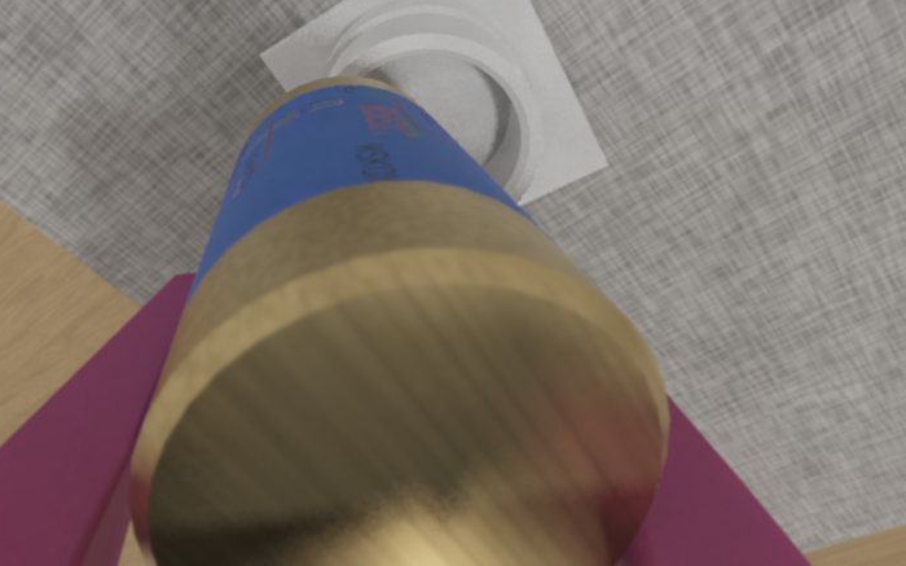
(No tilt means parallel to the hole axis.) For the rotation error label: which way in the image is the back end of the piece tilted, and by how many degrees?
Right, 10°

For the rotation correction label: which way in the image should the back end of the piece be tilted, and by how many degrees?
Left, 10°

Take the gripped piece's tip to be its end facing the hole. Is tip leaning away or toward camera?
away

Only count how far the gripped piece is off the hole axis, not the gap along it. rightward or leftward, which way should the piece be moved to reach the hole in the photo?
rightward

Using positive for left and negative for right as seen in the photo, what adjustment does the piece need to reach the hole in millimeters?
-19.9 mm

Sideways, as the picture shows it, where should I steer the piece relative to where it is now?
Further right

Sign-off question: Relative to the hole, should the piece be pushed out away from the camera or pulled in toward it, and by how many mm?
Out away from the camera, 0.7 mm

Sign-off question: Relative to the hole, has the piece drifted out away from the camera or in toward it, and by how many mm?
In toward the camera, 0.7 mm
